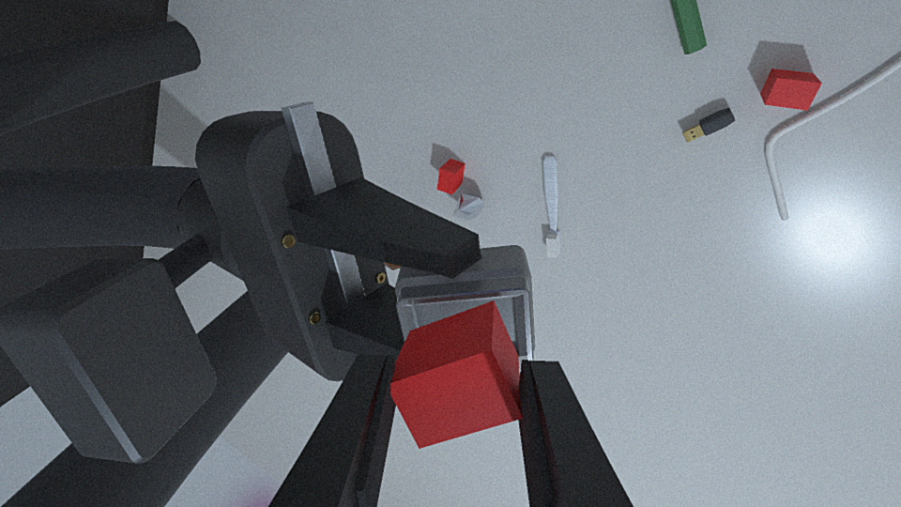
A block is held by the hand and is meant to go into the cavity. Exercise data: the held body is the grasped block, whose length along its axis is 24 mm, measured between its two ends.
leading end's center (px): (463, 343)
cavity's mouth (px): (467, 337)
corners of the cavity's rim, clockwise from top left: (410, 310), (516, 300), (521, 363), (423, 370)
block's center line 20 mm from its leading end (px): (455, 389)
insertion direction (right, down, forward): [0.03, -0.47, 0.88]
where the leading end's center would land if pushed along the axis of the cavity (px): (464, 321)
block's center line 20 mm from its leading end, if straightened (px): (463, 404)
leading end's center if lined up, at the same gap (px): (467, 360)
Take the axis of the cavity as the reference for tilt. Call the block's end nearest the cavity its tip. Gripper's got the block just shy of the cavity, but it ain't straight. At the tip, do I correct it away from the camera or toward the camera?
Toward
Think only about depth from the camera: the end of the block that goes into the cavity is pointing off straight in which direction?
Away from the camera
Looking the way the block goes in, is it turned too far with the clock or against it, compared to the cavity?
Against it
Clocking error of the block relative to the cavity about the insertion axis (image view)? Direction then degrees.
CCW 17 deg
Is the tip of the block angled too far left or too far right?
Too far right
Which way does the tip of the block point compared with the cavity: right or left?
Right
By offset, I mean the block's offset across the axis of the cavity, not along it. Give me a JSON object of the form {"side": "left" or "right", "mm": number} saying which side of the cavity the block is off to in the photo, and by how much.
{"side": "left", "mm": 0.9}
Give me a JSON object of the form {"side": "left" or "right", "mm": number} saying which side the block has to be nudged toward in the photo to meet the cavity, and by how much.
{"side": "right", "mm": 0.9}
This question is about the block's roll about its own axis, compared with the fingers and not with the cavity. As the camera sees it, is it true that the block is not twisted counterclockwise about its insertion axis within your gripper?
No
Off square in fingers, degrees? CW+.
-25°
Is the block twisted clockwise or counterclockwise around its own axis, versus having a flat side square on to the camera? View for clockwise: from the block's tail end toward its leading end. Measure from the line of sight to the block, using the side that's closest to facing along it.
counterclockwise
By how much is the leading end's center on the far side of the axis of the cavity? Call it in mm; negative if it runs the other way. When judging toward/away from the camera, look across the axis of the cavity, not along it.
-5.6
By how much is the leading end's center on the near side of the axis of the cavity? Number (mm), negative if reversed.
5.6
